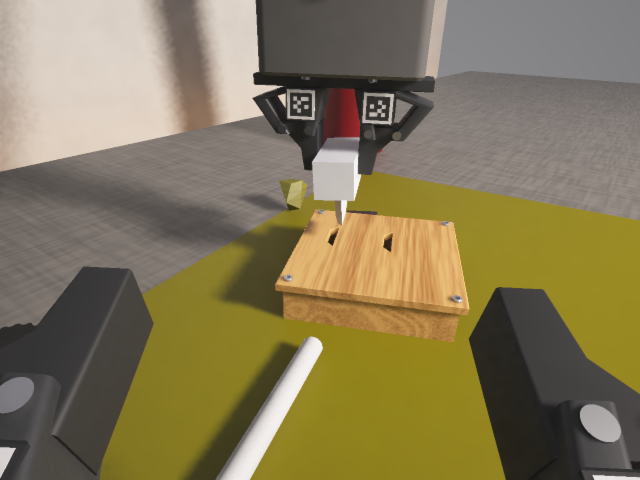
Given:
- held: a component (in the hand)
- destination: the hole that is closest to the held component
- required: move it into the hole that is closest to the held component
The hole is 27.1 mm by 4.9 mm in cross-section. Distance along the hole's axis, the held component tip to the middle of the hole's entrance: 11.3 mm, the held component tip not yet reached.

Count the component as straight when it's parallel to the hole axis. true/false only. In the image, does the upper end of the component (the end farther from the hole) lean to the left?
true
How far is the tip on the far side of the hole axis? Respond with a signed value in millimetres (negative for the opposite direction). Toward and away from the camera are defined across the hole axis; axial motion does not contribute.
0
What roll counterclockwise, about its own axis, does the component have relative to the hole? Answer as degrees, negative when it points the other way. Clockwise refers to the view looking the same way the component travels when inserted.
2
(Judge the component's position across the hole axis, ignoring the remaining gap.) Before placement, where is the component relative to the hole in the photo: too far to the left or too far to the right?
It's too far to the right.
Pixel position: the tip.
(341, 219)
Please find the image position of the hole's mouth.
(332, 235)
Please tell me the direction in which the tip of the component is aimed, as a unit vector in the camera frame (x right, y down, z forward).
[0.05, 0.89, 0.46]
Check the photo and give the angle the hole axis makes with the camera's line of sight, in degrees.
64°
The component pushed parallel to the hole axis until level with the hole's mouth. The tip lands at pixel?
(340, 235)
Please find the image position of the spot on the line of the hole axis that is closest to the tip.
(332, 219)
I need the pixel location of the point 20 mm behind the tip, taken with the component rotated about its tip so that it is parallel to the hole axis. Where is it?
(342, 189)
